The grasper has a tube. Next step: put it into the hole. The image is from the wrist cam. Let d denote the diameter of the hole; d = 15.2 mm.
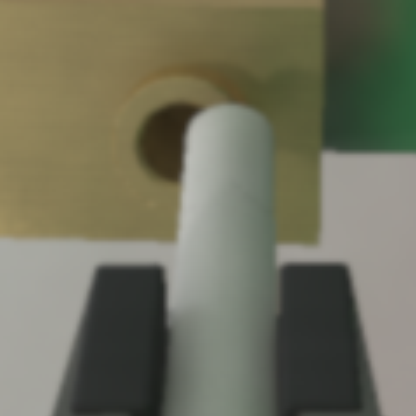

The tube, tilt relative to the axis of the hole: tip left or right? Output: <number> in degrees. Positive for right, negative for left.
-7
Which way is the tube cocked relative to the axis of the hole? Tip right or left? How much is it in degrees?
7° left
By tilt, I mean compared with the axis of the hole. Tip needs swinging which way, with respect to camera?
Away from the camera.
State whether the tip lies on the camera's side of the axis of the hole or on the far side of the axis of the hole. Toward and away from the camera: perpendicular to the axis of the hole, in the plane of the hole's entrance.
Camera's side
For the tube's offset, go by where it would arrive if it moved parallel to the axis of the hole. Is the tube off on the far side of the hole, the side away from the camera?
No
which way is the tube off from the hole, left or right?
right
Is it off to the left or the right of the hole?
right
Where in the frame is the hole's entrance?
(181, 146)
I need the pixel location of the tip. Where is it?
(230, 138)
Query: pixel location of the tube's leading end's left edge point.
(188, 131)
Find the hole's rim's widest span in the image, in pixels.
85
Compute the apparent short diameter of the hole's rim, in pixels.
81
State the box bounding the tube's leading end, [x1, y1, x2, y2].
[187, 105, 273, 170]
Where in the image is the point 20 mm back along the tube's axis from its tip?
(227, 230)
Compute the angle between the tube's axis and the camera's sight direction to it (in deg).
43
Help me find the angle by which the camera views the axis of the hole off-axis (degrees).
24
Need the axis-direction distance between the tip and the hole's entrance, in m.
0.0052
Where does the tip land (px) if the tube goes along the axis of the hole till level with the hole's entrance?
(232, 126)
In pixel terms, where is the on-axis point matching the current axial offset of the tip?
(178, 158)
